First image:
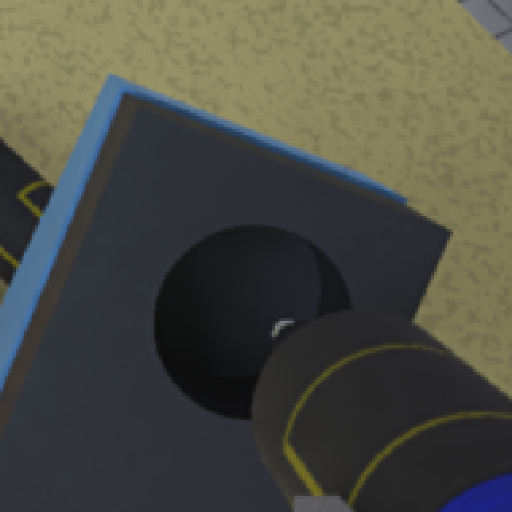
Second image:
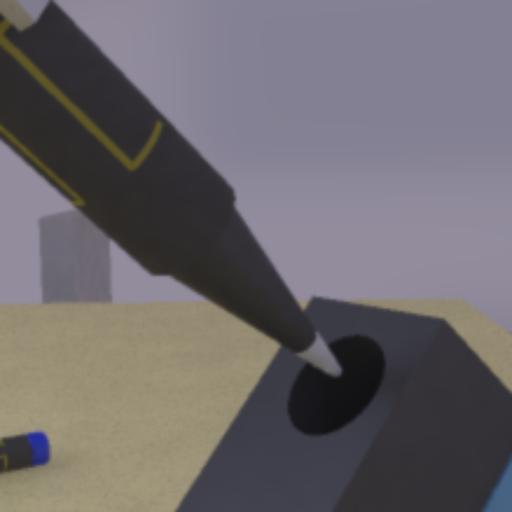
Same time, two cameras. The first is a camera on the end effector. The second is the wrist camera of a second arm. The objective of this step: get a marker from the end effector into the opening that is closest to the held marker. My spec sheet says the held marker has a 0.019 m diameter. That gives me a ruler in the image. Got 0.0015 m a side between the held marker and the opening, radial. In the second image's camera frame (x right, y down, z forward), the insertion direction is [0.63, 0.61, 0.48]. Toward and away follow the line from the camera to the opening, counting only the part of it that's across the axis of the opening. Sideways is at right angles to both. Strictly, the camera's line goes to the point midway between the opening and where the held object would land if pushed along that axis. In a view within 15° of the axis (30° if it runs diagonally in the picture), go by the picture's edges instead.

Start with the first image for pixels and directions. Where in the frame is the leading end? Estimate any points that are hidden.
[283, 329]

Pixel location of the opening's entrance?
[252, 323]

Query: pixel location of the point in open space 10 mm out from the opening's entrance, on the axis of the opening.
[263, 338]

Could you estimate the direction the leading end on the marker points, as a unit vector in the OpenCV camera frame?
[0.03, -0.16, 0.99]

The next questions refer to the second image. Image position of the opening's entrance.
[335, 383]

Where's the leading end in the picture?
[337, 372]

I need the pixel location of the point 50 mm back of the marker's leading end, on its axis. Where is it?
[156, 197]

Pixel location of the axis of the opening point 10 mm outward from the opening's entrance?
[302, 353]

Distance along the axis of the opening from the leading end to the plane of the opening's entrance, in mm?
3 mm

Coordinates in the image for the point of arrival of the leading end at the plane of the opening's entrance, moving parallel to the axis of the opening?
[347, 382]

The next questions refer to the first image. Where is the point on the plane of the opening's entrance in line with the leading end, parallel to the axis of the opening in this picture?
[279, 324]

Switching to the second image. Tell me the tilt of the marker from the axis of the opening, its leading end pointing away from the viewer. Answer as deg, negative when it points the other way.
2

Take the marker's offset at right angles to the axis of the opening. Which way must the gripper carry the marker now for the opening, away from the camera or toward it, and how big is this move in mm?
Away from the camera, 2 mm.

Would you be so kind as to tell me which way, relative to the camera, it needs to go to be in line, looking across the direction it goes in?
Away from the camera

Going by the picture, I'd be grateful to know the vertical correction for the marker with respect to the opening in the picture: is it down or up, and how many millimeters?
Down, 2 mm
